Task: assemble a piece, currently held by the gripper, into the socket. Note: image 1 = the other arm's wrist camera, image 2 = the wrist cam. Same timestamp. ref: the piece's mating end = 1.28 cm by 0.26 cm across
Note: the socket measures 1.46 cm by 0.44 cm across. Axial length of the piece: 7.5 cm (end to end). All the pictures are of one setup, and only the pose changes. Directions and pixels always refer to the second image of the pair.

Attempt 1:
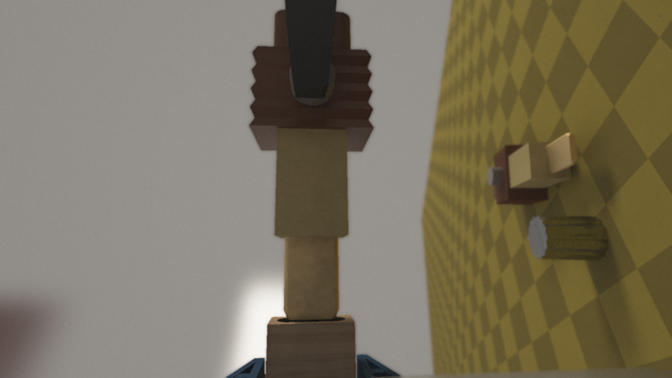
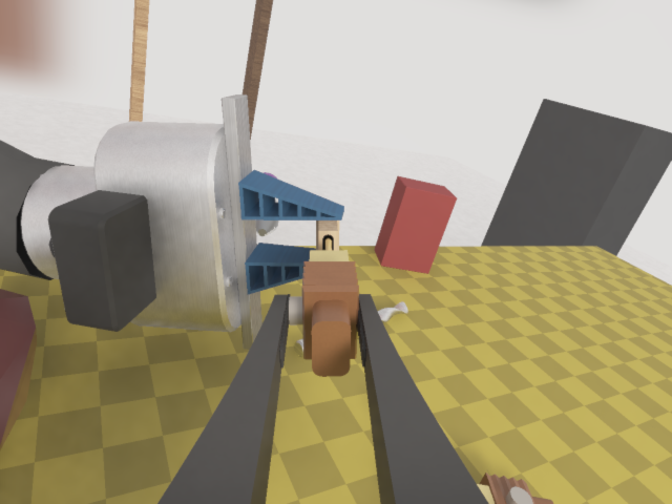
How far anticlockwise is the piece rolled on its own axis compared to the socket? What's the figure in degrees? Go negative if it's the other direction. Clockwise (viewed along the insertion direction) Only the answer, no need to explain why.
0

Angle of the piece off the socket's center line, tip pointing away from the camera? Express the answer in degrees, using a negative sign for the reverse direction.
0

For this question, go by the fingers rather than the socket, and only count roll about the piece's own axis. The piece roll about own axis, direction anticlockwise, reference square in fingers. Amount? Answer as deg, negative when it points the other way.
0

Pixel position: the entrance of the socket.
(328, 250)

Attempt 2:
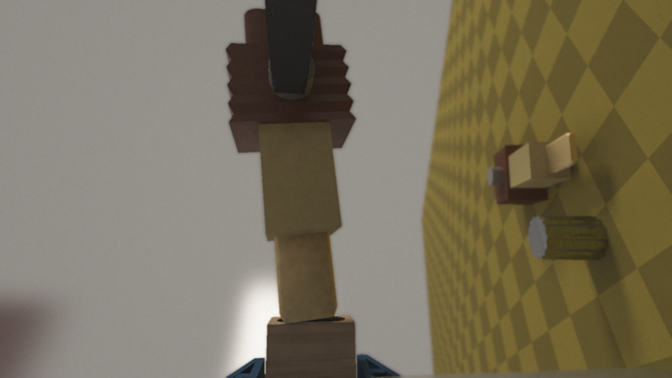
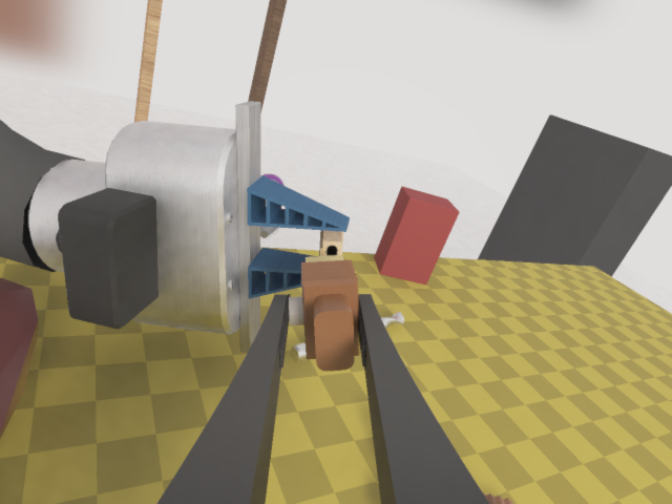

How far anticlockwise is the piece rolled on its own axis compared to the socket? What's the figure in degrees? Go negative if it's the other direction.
+6

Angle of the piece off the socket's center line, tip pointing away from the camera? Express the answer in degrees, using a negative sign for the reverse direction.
+6

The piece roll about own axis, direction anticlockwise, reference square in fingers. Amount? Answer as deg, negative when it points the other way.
+3

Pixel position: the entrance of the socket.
(331, 260)

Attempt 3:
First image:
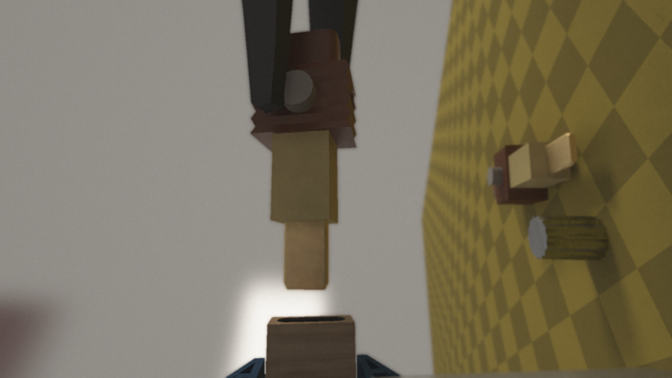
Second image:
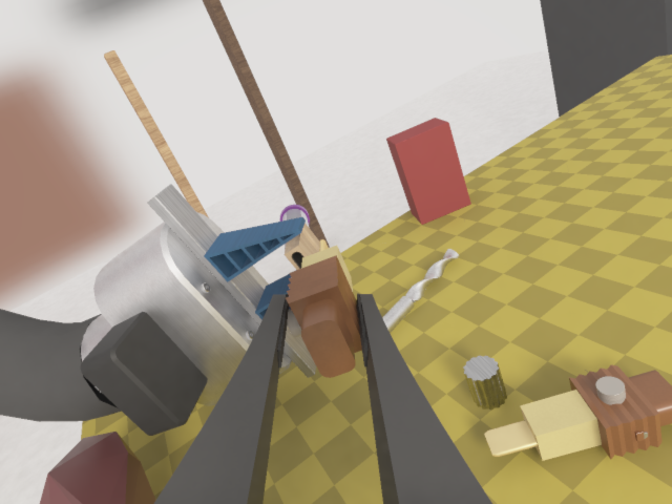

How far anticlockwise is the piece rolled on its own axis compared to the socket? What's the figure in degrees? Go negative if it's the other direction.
-13

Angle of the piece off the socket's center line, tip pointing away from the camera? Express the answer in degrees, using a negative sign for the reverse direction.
0

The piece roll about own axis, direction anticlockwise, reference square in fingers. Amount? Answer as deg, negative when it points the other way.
+22

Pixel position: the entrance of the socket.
(303, 264)

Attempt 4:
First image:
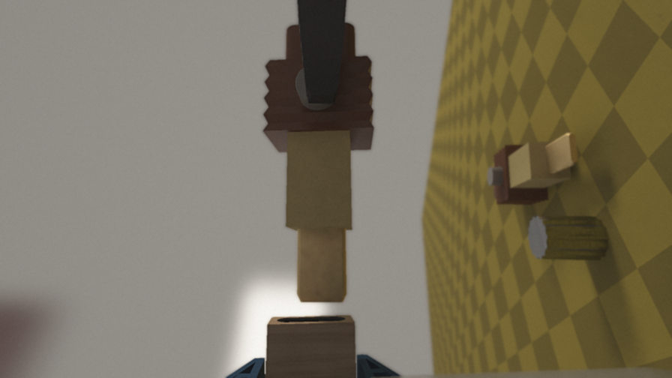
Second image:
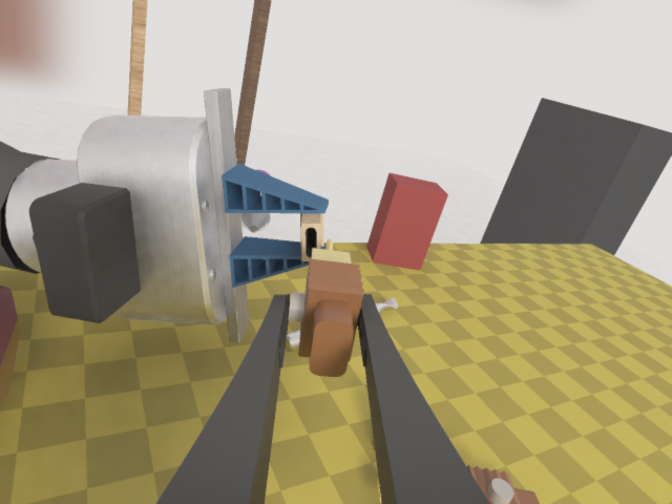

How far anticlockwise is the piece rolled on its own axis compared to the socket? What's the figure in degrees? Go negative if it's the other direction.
-8

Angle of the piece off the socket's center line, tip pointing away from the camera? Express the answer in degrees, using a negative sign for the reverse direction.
0

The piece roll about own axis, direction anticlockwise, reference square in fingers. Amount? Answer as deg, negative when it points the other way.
-8

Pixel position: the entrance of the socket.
(311, 242)
